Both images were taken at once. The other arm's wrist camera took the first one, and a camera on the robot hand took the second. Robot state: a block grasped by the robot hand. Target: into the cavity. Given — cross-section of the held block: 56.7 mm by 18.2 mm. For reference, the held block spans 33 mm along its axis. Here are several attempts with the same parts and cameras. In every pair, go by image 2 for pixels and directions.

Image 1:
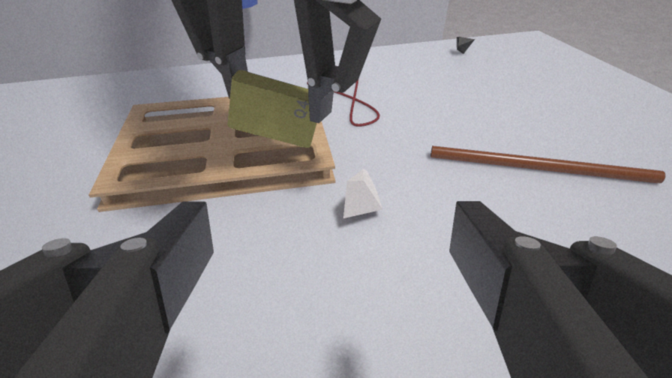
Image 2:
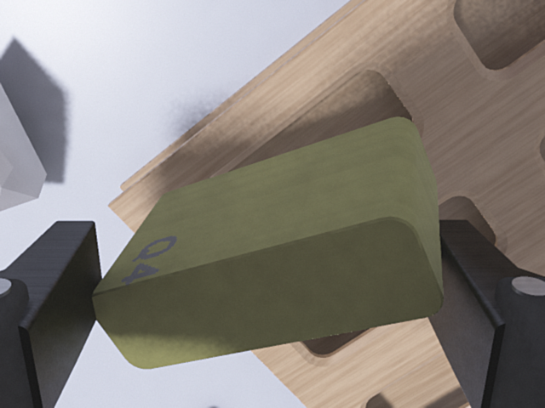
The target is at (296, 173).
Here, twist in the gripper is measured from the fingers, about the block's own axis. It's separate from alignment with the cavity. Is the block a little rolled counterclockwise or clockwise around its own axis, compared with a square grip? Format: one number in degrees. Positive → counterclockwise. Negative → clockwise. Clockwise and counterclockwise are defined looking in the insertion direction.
26
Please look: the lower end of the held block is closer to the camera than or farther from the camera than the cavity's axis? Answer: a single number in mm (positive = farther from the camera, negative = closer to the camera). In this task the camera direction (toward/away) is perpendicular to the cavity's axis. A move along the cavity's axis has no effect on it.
-4
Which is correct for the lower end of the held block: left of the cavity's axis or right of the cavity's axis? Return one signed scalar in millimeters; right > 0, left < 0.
-2
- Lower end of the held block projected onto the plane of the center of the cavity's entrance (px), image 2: (284, 160)

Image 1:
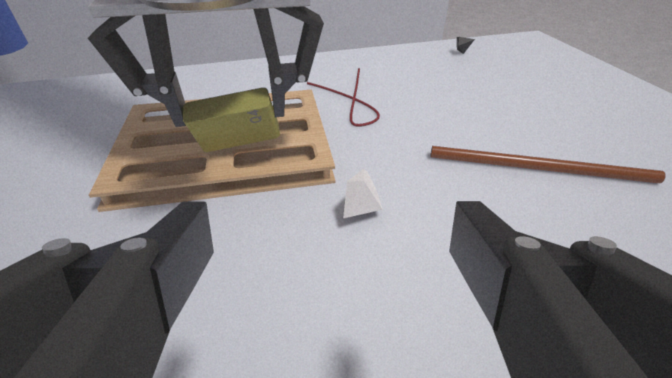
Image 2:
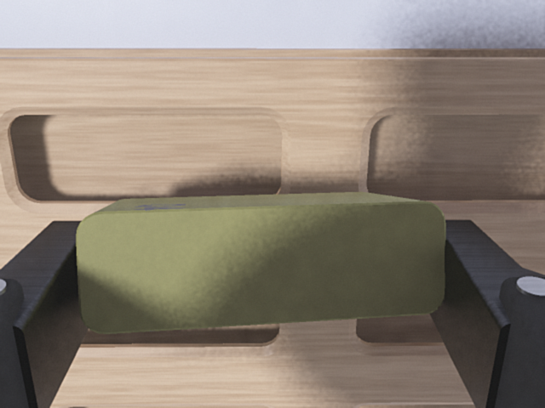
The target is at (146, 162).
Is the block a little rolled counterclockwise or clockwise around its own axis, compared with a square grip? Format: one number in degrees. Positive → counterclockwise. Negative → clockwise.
1
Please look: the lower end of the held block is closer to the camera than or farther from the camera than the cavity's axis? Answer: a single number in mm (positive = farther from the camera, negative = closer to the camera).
6
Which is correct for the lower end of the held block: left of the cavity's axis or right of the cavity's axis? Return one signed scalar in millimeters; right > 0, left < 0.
25
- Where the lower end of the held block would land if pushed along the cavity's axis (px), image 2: (248, 217)

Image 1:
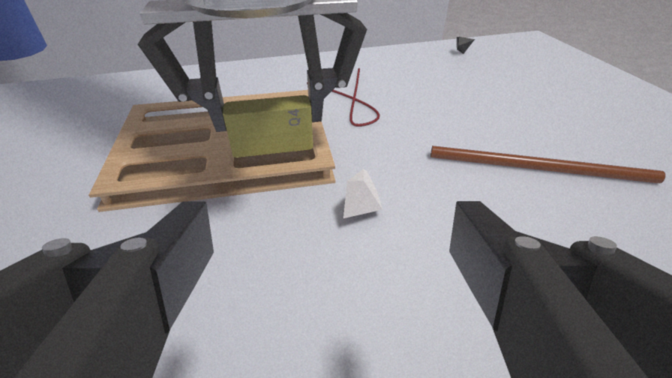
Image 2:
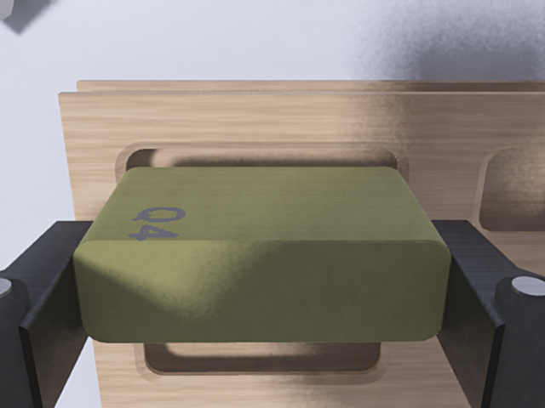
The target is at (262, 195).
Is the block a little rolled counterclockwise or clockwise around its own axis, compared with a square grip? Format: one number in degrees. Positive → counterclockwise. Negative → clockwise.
0
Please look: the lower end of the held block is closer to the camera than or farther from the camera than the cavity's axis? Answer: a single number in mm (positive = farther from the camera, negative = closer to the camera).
0
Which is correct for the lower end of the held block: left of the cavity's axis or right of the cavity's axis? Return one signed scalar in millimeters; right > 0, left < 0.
0
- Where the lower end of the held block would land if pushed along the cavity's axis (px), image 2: (262, 195)
